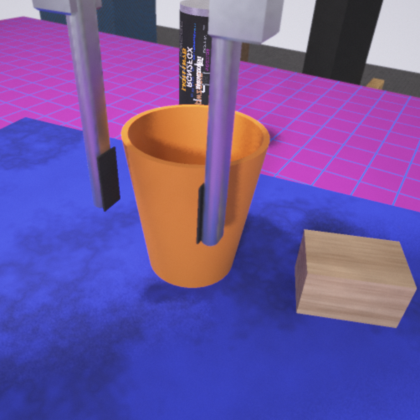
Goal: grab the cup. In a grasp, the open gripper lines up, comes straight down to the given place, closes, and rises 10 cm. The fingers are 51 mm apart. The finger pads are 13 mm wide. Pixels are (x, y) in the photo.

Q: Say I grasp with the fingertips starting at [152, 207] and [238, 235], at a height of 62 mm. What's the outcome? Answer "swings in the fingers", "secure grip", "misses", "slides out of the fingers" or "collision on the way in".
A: collision on the way in
